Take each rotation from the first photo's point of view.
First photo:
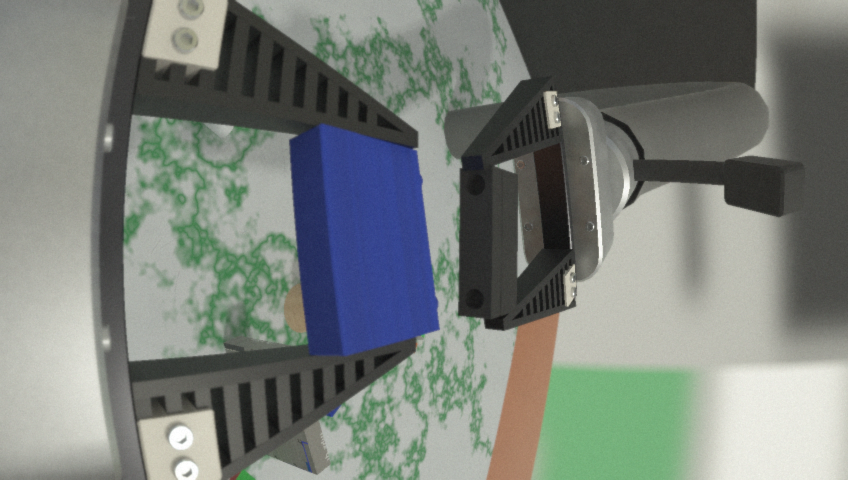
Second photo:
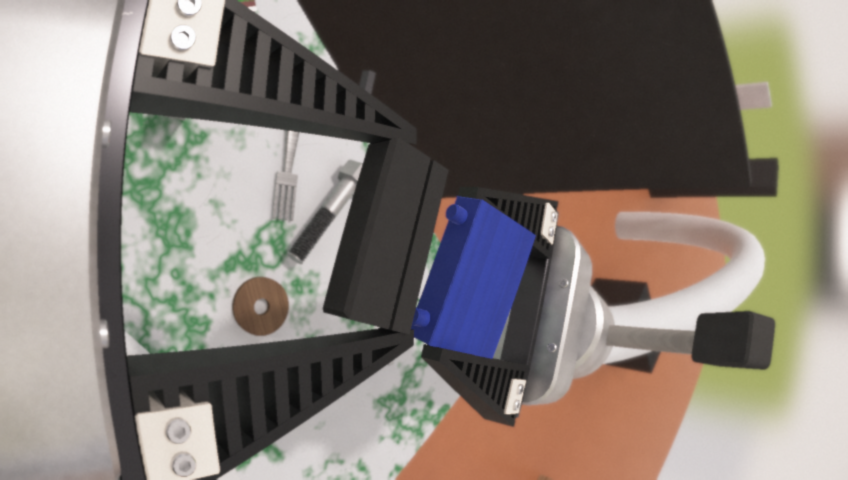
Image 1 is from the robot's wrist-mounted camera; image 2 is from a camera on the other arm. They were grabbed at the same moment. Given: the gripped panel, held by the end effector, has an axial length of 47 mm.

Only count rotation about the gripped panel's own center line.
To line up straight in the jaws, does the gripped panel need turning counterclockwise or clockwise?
clockwise
